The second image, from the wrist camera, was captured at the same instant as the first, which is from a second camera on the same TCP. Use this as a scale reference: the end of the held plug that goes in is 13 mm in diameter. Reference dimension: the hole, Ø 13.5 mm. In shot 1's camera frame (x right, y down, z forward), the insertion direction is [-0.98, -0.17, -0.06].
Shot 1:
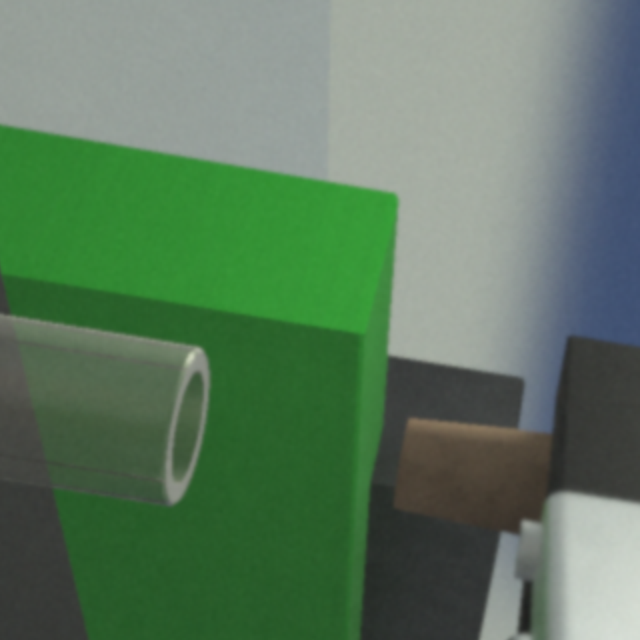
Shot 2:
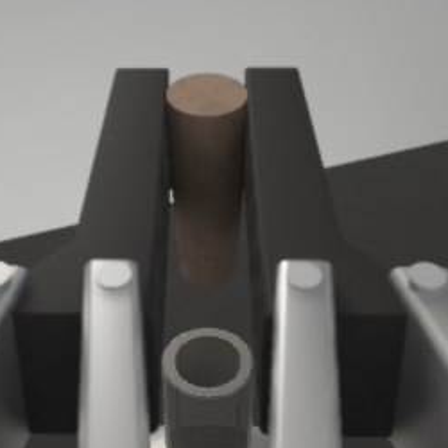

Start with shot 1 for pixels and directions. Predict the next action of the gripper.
It's lined up and straight, so slide it straight in.
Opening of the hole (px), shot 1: (188, 427)
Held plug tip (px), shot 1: (401, 463)
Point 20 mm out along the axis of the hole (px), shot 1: (358, 454)
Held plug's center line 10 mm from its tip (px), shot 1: (485, 476)
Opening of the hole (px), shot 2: (207, 360)
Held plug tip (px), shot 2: (207, 266)
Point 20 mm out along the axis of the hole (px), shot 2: (207, 286)
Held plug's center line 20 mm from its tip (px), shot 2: (207, 181)
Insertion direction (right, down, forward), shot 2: [0.02, 0.87, 0.49]
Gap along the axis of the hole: 0.0252 m
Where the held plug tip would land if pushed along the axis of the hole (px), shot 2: (208, 361)
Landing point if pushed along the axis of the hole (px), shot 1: (187, 428)
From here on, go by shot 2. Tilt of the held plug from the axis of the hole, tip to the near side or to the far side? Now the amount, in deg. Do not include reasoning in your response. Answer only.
0°
